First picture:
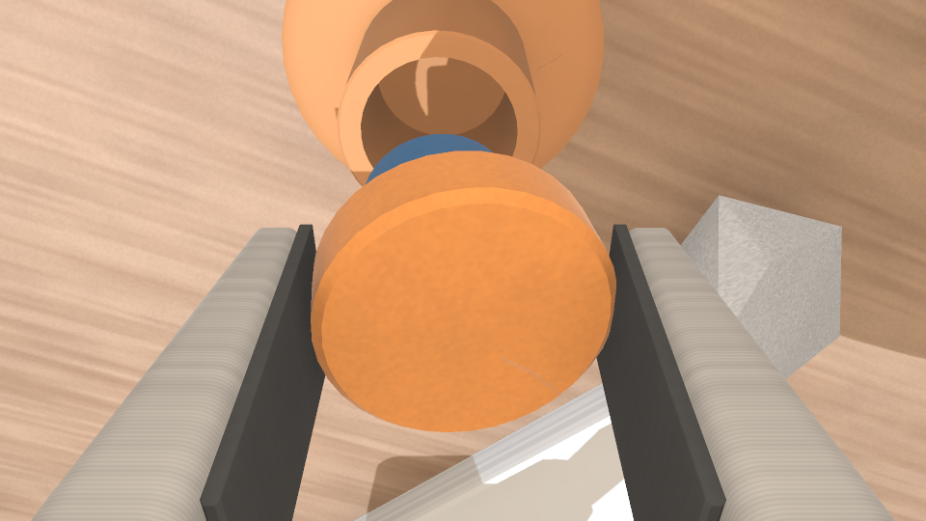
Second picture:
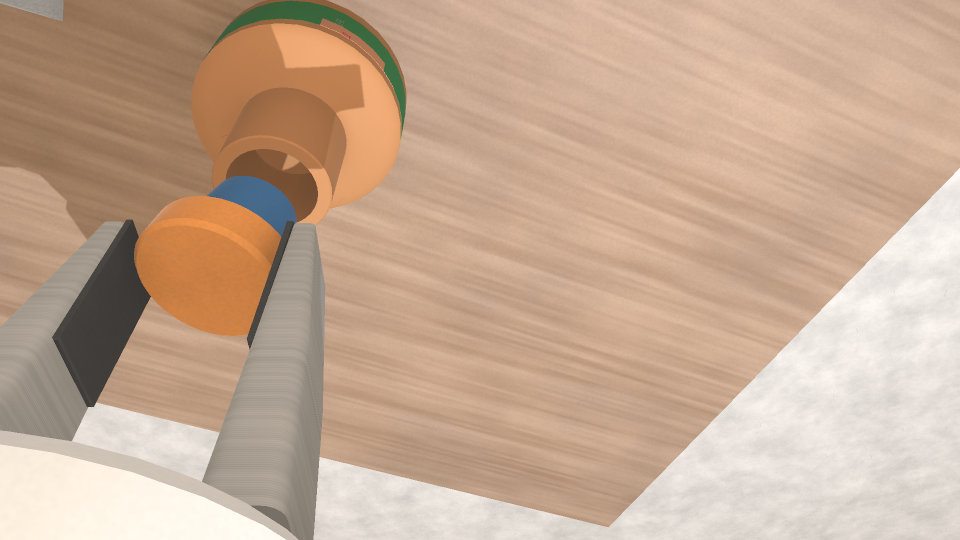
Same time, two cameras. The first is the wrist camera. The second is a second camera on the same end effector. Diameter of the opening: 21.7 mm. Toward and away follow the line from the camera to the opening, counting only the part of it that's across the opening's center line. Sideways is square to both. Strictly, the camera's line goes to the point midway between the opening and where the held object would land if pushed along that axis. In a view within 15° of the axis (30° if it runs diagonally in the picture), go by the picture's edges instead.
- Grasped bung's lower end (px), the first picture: (438, 204)
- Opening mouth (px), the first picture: (439, 134)
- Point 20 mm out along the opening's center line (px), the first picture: (435, 206)
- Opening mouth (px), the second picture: (272, 188)
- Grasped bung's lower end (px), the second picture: (255, 212)
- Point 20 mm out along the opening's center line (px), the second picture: (251, 239)
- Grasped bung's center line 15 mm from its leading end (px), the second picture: (227, 253)
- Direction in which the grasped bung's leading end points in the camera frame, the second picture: [0.15, -0.63, 0.76]
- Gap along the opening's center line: 14 mm
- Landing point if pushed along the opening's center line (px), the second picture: (269, 177)
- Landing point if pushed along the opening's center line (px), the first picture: (440, 154)
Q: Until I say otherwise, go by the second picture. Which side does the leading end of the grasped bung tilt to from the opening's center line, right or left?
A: Right
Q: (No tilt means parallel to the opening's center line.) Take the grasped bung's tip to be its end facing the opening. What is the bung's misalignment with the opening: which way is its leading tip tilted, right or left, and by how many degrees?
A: Right, 7.6 degrees
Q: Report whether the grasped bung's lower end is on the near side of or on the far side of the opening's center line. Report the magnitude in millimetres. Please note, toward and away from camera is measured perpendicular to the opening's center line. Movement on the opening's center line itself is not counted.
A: 3 mm to the near side
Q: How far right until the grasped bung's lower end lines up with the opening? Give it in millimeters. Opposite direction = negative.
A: 2
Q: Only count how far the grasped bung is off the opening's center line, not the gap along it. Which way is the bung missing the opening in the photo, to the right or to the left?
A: It's missing it to the left.
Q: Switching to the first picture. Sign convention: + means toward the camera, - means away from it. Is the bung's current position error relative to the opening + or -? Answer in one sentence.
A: The error is -.
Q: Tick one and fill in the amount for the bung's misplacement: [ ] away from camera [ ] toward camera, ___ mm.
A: Away from camera, 3 mm
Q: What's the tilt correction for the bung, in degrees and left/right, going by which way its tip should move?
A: 8.5° right
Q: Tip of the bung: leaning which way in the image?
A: Left
